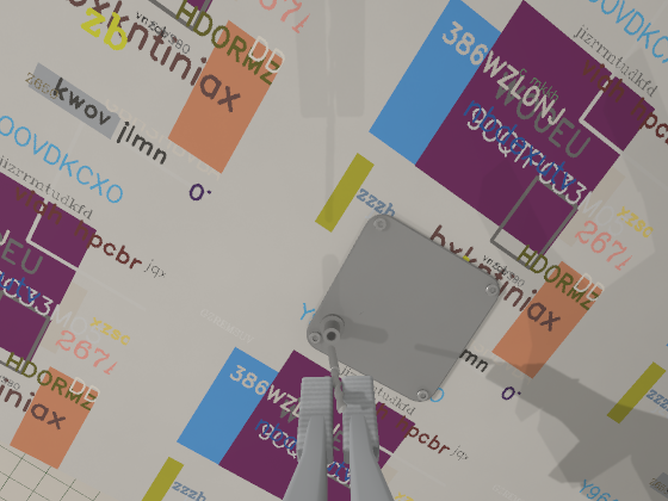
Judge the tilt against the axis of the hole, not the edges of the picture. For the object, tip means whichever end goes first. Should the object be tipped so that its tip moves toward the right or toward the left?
Its tip should move toward the right.

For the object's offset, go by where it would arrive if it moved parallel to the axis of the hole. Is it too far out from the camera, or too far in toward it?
Too far out from the camera, 1.3 mm.

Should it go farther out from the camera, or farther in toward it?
Farther in toward the camera, 1.3 mm.

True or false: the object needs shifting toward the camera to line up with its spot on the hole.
True
